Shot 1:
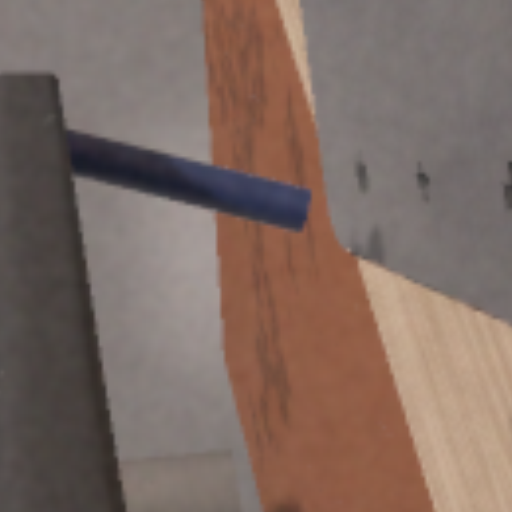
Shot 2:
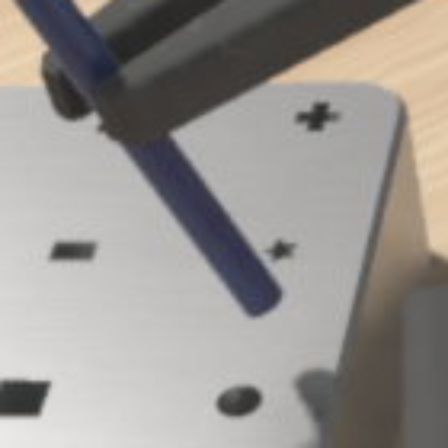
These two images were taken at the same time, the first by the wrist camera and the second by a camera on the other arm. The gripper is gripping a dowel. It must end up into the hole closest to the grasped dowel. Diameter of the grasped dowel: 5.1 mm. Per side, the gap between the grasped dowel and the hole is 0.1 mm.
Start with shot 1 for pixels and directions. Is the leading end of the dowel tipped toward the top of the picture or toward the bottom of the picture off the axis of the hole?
down

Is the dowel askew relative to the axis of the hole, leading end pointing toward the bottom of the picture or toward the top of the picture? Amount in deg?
21° down

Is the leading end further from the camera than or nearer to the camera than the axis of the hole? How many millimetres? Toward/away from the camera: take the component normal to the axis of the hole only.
7.2 mm nearer

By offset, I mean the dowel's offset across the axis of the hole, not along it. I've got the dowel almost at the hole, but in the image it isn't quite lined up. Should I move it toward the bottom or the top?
top

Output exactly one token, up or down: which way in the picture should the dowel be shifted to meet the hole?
up
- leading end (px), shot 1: [304, 210]
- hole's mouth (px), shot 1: [361, 174]
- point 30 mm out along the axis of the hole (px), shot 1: [110, 203]
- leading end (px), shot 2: [263, 301]
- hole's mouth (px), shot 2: [239, 401]
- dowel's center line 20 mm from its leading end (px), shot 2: [171, 174]
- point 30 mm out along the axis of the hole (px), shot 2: [190, 195]
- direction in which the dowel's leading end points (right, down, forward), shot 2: [0.48, 0.66, 0.58]
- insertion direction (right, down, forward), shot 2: [0.14, 0.72, 0.68]
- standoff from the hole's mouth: 8.5 mm
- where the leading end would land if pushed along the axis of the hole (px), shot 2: [276, 356]
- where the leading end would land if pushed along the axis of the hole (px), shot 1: [380, 202]

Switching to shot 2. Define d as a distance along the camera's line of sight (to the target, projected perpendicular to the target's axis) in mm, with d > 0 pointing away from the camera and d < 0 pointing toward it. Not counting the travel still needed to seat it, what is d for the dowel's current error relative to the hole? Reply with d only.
6.0

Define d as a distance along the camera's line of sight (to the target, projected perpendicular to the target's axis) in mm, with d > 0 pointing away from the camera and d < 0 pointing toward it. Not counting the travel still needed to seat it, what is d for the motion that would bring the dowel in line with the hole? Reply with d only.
-6.0
